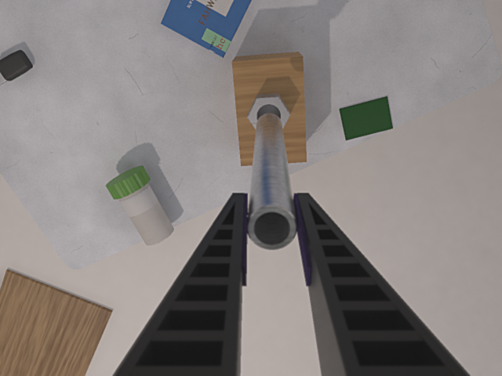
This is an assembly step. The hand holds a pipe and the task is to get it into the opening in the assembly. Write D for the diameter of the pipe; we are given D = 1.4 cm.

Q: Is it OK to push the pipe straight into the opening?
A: Yes. It's lined up and straight, so guide it straight in.

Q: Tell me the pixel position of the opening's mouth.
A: (268, 116)

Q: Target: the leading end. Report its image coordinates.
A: (269, 125)

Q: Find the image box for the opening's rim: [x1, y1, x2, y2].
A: [256, 104, 280, 128]

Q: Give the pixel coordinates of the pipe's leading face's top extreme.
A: (269, 113)

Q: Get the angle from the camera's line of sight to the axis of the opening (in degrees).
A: 12

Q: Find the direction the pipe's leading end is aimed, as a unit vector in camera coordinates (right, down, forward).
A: [0.03, -0.34, 0.94]

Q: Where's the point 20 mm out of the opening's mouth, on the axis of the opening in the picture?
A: (269, 123)

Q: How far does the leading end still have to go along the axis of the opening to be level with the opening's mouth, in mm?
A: Unclear from nearly end-on: probably 16 to 45 mm. A side view would help.

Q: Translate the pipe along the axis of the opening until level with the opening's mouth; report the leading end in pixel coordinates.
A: (268, 116)

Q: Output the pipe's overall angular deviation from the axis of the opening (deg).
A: 0
